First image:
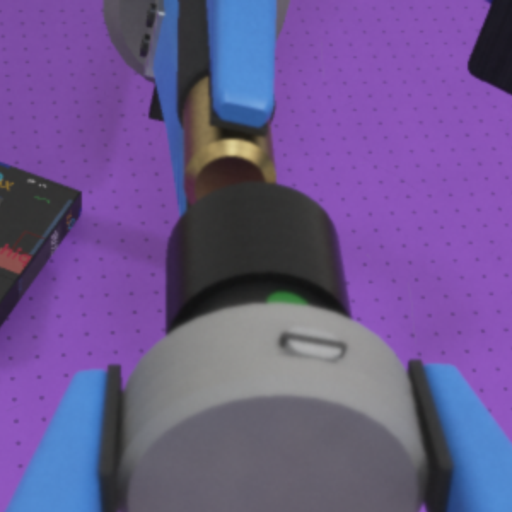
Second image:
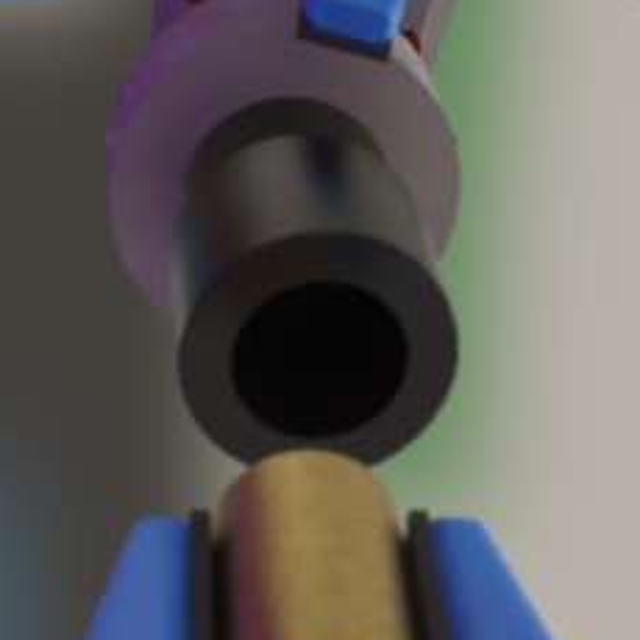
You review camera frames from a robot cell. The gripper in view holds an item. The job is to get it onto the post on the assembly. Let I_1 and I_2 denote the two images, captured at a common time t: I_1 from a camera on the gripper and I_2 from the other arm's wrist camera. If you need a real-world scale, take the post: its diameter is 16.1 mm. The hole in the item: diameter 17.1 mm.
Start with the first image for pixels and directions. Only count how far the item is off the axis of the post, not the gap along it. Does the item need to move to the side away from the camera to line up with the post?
Yes
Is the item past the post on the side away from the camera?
No
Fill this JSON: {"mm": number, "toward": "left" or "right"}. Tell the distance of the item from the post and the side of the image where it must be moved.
{"mm": 2.9, "toward": "left"}
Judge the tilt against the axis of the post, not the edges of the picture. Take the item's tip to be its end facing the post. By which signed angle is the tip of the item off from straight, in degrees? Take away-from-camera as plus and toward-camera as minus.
-3.0°
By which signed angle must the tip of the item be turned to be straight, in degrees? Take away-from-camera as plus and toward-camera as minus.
+3.0°
